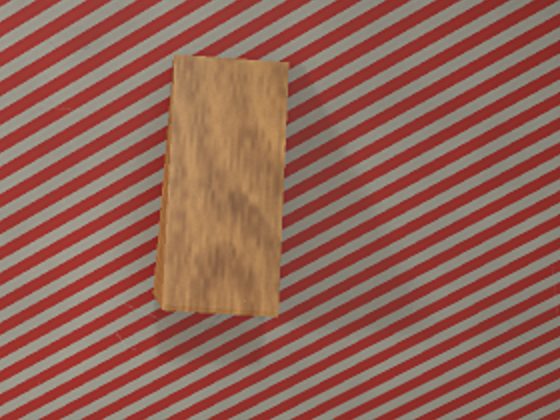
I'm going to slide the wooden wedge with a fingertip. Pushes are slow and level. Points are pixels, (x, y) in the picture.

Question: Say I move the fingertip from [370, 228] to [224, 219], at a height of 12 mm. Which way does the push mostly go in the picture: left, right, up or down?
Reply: left

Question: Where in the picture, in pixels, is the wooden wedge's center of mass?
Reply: [219, 217]

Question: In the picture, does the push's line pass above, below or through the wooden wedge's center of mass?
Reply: Through it

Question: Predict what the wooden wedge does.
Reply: It slides along with almost no turn.
